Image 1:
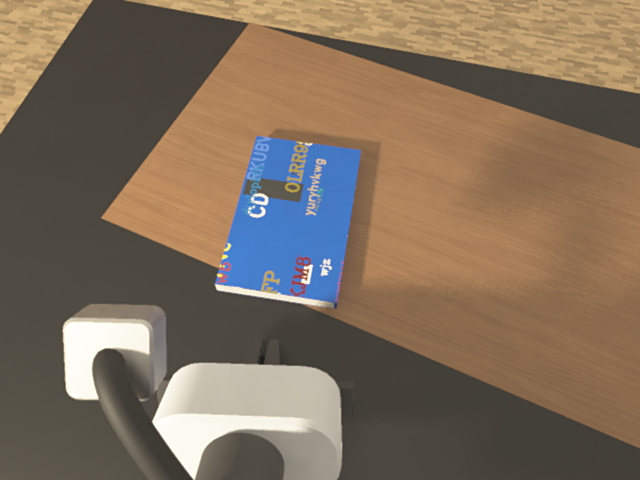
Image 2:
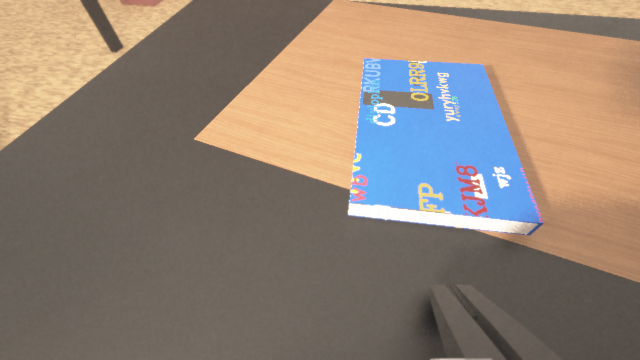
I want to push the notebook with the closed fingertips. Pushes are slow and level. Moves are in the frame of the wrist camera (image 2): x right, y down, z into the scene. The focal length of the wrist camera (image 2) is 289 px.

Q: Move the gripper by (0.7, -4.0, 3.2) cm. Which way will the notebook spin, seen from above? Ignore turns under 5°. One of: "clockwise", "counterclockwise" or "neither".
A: neither
